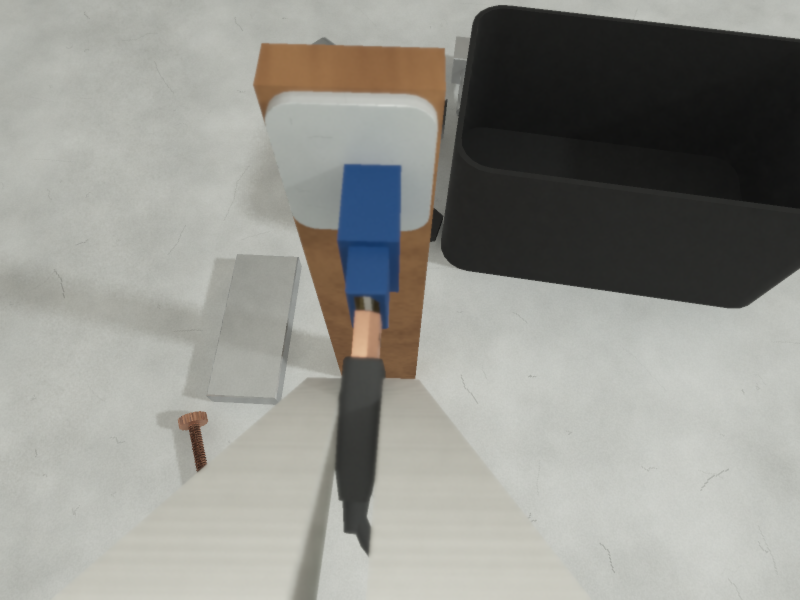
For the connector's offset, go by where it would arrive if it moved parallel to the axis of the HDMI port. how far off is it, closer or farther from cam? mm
closer, 1.0 mm
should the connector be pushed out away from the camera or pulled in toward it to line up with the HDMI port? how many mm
pushed out away from the camera, 1.0 mm
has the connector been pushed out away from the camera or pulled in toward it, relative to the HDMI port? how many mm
pulled in toward the camera, 1.0 mm
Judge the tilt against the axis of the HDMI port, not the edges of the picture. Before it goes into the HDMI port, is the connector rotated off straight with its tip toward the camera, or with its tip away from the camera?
It's rotated with its tip toward the camera.
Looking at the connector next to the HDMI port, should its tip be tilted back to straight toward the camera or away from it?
Its tip should be tilted back away from the camera.
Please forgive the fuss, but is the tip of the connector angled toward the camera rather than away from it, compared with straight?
Yes
